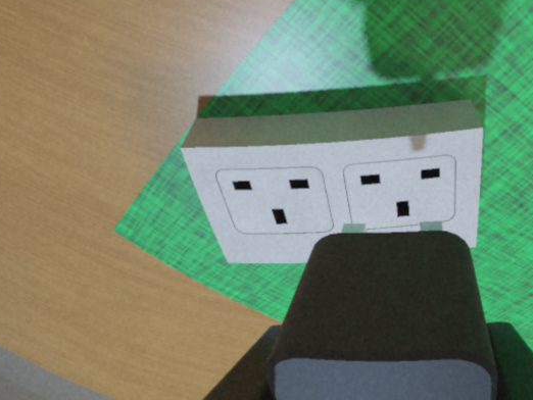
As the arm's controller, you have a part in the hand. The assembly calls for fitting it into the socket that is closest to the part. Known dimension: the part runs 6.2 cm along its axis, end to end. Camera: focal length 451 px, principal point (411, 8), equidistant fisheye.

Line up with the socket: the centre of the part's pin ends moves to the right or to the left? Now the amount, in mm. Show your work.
Leading end at (395, 254), socket at (401, 195)
Gap along the axis ≈ 37.3 mm
Pushed straight in, it lands at (386, 176)
Its miss has a component of 13.0 px to the left
Scale that way ≈ 2.72 px/mm
Offset = 13.0 / 2.72 = 4.8 mm
Answer: 4.8 mm right
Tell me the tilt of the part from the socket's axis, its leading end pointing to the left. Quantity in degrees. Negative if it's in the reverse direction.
-5
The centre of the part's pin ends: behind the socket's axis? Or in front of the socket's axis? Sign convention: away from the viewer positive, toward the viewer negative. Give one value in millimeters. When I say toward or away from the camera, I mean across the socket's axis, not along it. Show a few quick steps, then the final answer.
Leading end at (395, 254), socket at (401, 195)
Gap along the axis ≈ 37.3 mm
Pushed straight in, it lands at (386, 176)
Its miss has a component of 21.0 px toward the viewer
Scale that way ≈ 1.96 px/mm
Offset = 21.0 / 1.96 = 10.7 mm
Answer: -10.7
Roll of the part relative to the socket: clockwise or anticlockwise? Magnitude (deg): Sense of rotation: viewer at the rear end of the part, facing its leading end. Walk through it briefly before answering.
Across its leading end, its midline runs from (348, 254) to (442, 252)
Matched to the socket, that would run from (348, 255) to (442, 252)
So it's rolled about 0°
Answer: 0°
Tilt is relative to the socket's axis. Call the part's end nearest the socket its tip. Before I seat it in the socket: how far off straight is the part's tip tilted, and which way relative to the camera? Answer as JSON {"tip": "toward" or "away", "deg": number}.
{"tip": "away", "deg": 19}
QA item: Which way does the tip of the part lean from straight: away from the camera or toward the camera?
The tip leans 19° away from the camera.
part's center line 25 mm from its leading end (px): (391, 305)
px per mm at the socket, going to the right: 2.7
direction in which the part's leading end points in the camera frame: [0.01, -0.03, 1.00]
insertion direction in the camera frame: [-0.11, -0.34, 0.94]
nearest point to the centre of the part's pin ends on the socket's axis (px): (413, 272)
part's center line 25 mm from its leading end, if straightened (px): (403, 323)
